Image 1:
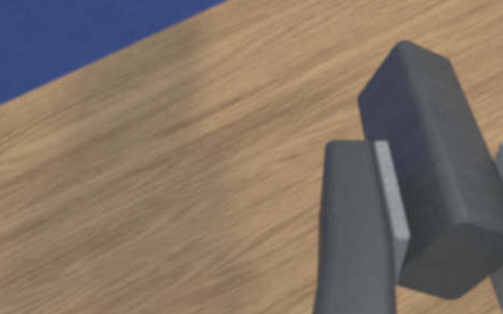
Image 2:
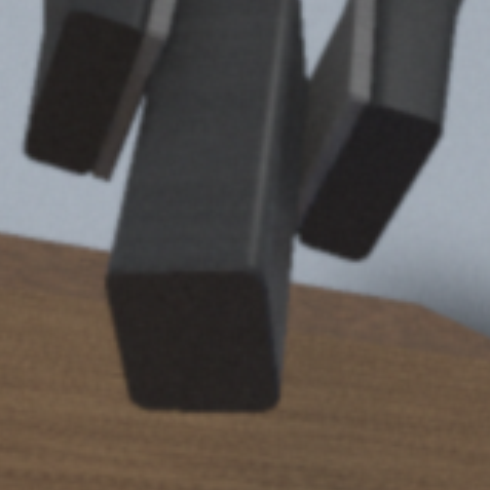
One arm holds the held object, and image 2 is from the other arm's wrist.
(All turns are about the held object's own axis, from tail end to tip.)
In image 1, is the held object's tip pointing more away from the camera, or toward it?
away
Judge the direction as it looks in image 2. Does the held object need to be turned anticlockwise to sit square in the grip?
no
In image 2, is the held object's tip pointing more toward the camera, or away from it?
toward
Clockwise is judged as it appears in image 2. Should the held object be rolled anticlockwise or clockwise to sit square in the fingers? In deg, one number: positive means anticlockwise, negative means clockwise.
-25.4
